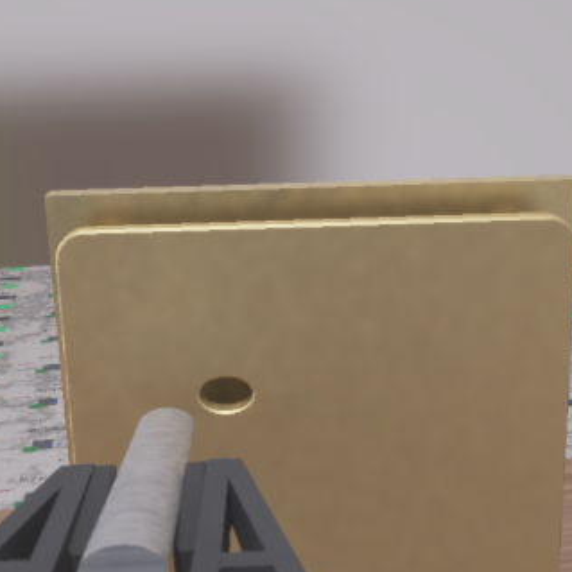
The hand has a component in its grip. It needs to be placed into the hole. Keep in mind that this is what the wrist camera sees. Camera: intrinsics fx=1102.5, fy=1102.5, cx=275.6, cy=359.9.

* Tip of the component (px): [166, 425]
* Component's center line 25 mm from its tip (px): [151, 474]
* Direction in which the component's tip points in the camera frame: [-0.04, -0.15, 0.99]
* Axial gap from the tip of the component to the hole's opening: 9.4 mm
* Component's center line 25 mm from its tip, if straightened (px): [148, 507]
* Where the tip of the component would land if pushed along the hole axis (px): [171, 401]
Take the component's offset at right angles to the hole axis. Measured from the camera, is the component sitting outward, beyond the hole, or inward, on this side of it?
Outward
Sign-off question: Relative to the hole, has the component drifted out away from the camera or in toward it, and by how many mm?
Out away from the camera, 2.1 mm
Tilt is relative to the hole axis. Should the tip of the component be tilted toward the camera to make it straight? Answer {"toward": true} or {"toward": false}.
{"toward": true}
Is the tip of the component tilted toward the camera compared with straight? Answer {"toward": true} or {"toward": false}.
{"toward": false}
